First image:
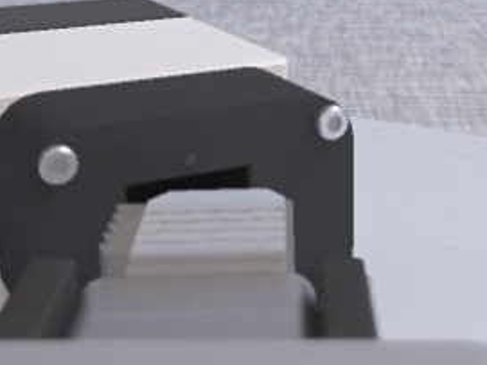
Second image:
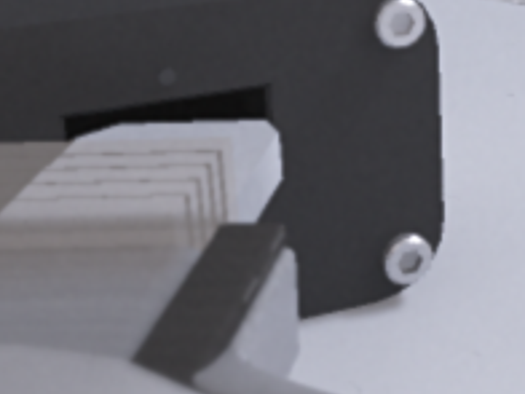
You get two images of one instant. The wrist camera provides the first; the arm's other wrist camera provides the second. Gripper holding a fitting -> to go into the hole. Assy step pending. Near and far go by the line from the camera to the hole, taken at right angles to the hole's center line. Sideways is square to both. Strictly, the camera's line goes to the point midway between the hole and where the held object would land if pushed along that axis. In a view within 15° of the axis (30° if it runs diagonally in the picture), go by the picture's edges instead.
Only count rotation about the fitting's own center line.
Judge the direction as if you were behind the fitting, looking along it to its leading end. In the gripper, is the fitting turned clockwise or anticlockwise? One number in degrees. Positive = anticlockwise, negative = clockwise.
2
